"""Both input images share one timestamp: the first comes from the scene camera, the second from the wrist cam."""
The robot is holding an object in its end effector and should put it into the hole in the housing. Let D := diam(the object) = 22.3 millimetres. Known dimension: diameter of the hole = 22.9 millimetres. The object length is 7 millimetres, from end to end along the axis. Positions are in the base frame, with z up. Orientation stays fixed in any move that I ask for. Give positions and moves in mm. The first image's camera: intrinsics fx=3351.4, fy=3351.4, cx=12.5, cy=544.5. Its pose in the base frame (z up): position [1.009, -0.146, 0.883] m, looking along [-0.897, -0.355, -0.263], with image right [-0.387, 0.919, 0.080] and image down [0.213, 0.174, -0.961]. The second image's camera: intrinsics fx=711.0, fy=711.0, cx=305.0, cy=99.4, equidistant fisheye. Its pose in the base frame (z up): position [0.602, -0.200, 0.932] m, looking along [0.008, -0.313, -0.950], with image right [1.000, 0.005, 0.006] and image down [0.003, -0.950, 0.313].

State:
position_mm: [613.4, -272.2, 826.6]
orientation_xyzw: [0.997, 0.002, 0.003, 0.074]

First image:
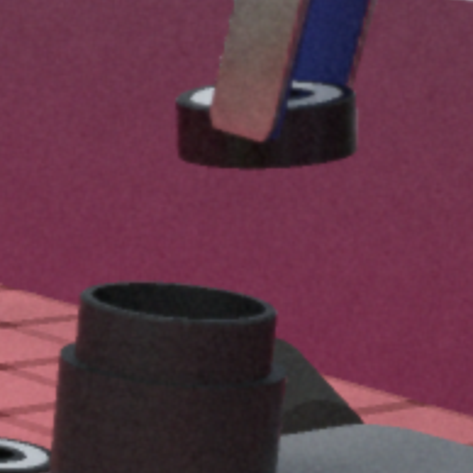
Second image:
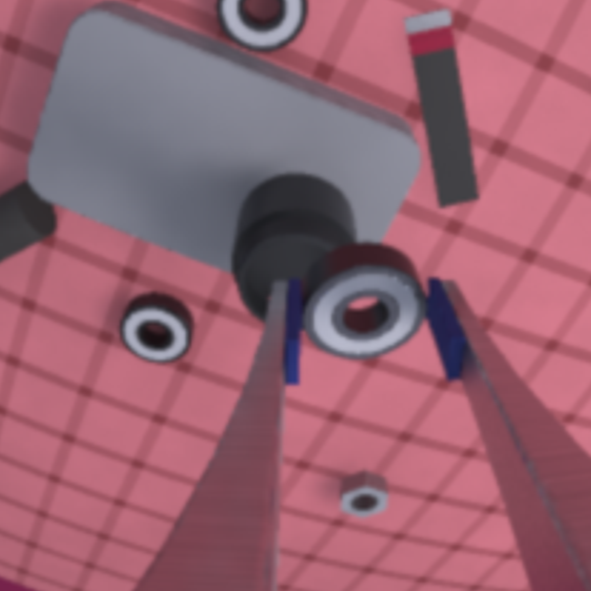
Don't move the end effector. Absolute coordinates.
[613.4, -272.2, 826.6]

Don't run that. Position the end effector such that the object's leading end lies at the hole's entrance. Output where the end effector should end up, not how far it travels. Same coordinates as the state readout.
[601.5, -286.0, 803.8]
